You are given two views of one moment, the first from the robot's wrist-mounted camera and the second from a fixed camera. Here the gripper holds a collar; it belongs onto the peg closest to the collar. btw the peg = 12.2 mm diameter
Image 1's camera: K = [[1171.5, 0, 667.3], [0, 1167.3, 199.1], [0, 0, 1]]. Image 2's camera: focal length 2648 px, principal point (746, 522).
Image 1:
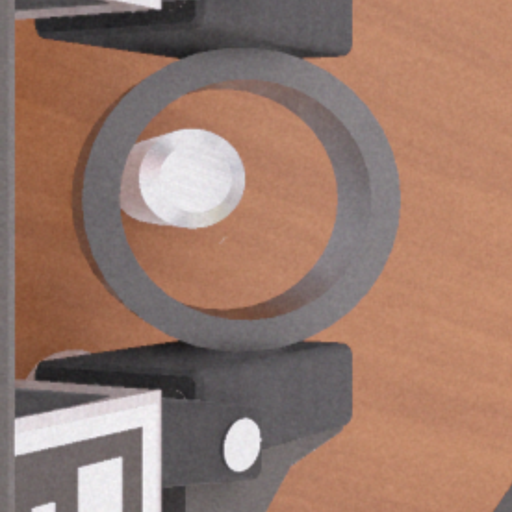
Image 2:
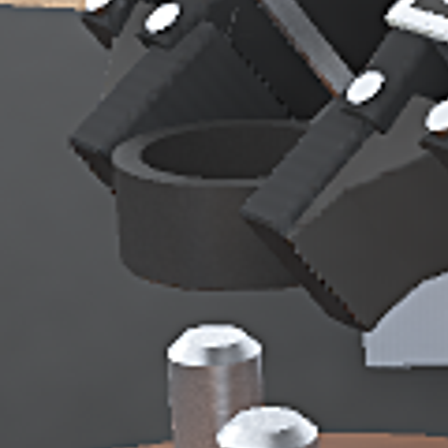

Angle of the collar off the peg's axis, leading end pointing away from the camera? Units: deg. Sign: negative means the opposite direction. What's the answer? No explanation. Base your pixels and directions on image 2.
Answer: 0
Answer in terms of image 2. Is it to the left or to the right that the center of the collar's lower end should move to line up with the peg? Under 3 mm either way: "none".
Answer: none
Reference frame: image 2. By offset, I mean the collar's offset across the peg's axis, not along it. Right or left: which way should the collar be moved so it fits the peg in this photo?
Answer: right
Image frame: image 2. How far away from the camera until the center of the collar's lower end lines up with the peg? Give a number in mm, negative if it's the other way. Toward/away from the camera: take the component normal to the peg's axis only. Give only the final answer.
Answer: -2.3
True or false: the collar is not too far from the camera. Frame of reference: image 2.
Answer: False
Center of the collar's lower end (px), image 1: (227, 199)
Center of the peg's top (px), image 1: (196, 178)
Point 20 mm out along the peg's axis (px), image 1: (228, 175)
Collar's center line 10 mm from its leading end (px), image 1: (246, 199)
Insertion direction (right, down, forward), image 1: [-0.52, 0.00, 0.86]
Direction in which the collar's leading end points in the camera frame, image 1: [-0.52, 0.00, 0.86]
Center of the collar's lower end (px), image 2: (247, 253)
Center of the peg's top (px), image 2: (266, 419)
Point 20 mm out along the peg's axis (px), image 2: (257, 263)
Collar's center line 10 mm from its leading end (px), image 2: (242, 172)
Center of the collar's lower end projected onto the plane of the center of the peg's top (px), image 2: (257, 413)
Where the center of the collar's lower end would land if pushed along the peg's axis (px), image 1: (193, 199)
